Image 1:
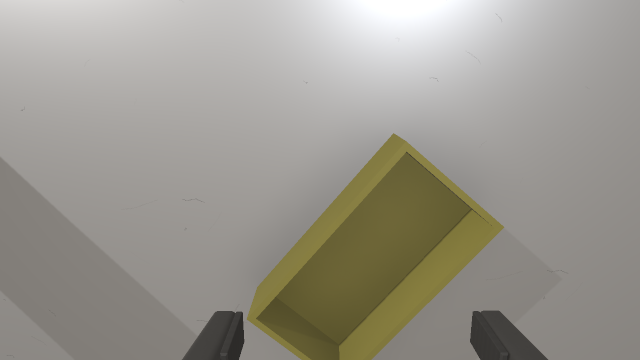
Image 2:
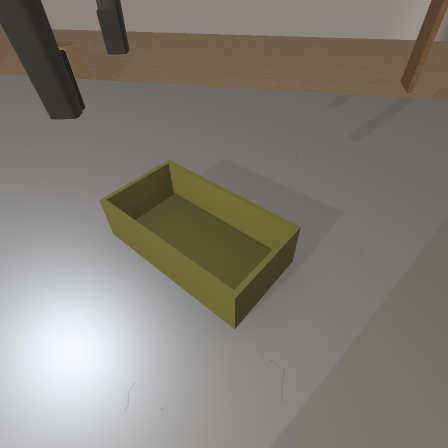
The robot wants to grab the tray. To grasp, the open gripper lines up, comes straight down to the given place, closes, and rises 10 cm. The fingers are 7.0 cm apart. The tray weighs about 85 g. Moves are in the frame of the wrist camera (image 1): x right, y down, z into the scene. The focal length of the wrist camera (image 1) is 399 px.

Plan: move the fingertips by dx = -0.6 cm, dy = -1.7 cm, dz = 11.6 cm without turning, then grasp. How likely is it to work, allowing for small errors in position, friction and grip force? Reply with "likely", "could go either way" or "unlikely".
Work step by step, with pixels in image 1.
Open fingertips: [270, 227] and [387, 227]
Their height above the table: 2.8 cm
Way in: clear.
The fingers overlap it by 1.2 cm from their tips.
Width at the pads: 1.3 cm
Once gripped, the pads press on it head-on.
Weight: about 85 g
Center of mass: [366, 256], 3.6 cm horizontally from the middle of where it's gripped
The pads can hold that.
Answer: likely

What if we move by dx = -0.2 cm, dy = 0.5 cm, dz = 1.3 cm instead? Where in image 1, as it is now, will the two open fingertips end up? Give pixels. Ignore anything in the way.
[244, 328] and [449, 328]

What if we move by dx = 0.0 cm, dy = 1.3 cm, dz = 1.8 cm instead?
[253, 345] and [451, 345]
